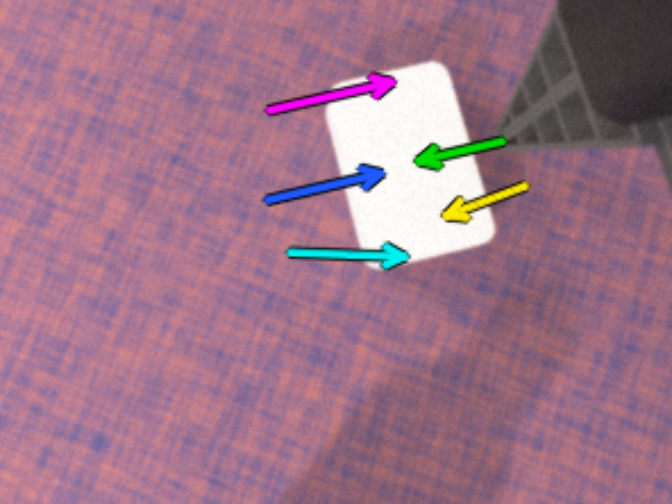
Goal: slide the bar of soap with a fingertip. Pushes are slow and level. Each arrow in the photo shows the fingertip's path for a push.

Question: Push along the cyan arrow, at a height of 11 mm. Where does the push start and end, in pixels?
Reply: From (290, 252) to (403, 256)

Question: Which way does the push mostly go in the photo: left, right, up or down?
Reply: right

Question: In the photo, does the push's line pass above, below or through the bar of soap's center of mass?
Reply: Below it

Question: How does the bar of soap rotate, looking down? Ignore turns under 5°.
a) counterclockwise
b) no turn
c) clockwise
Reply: a
